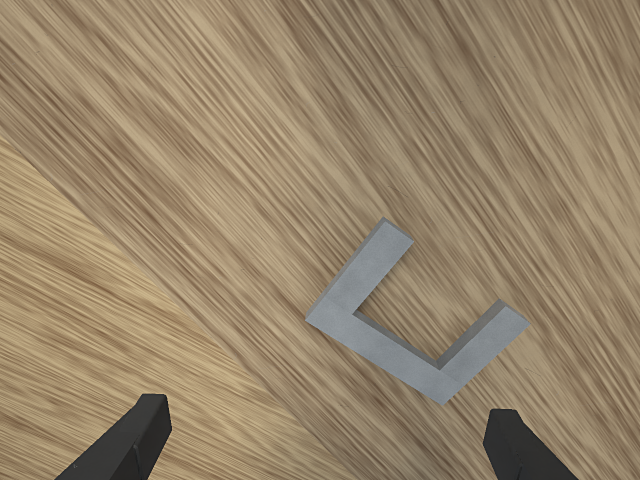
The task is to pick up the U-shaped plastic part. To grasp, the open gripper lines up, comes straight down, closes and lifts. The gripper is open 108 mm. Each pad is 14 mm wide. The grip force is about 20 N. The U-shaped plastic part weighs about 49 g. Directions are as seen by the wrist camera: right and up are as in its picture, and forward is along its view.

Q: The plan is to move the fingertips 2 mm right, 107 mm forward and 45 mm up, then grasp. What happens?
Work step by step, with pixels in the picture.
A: Open fingertips: (241, 262) and (413, 268)
Their height above the table: 7 mm
Way in: clear.
The fingers overlap it by 3 mm from their tips.
Width at the pads: 28 mm
Once gripped, the pads press on it head-on.
Weight: about 49 g
Center of mass: (405, 327), 53 mm horizontally from the middle of where it's gripped
The pads can hold that.
Answer: It's held firmly, and lifts cleanly.

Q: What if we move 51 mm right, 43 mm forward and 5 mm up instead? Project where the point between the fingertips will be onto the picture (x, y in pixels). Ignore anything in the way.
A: (435, 364)
